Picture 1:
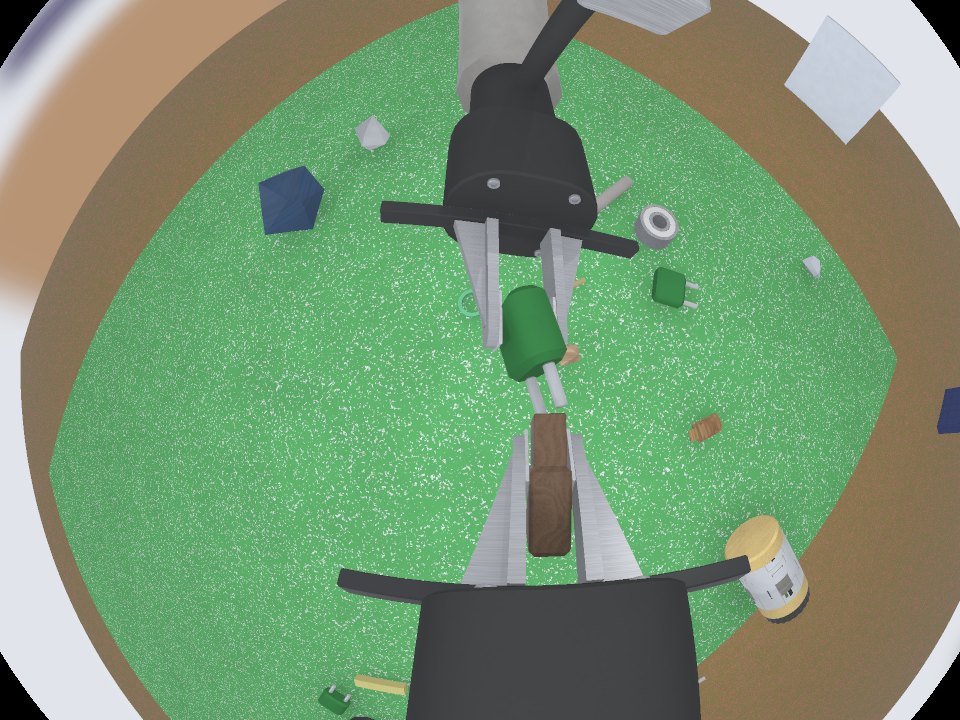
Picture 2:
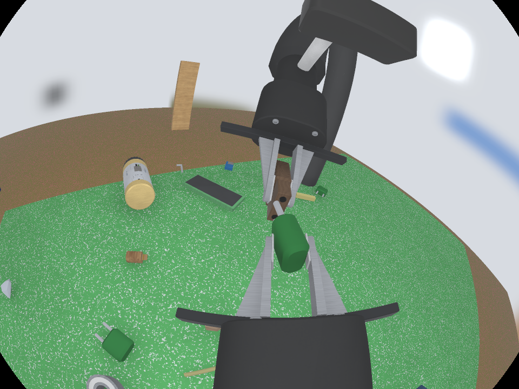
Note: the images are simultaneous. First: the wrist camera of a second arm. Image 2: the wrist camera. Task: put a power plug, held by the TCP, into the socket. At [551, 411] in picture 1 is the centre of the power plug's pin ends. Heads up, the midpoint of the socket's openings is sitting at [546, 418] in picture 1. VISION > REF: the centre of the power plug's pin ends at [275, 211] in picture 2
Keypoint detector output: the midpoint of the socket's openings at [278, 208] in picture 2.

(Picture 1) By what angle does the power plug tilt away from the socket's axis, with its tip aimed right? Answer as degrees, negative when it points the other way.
16
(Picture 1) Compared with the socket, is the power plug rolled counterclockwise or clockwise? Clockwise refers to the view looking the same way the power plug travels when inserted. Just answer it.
counterclockwise
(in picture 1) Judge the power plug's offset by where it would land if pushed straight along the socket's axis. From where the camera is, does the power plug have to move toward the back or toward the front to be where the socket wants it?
front
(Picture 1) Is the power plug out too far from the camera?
Yes
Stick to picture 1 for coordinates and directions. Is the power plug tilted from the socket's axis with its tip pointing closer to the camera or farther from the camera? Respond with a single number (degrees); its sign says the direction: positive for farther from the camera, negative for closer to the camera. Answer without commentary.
4
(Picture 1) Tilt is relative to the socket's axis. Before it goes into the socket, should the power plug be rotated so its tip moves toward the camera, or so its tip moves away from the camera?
It should be rotated so its tip moves toward the camera.
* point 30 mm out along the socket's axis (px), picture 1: [543, 338]
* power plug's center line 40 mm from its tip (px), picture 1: [518, 311]
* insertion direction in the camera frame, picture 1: [-0.01, 0.96, -0.27]
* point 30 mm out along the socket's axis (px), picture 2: [279, 240]
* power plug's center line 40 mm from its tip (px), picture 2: [293, 257]
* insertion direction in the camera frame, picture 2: [0.05, -0.63, 0.77]
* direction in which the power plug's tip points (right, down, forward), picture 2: [-0.23, -0.64, 0.73]
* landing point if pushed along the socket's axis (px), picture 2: [275, 209]
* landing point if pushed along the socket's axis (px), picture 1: [551, 418]
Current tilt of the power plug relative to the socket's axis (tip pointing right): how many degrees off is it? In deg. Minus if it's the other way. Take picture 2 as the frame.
-16
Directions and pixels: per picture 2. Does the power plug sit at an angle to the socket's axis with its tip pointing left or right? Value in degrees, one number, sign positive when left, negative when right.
16
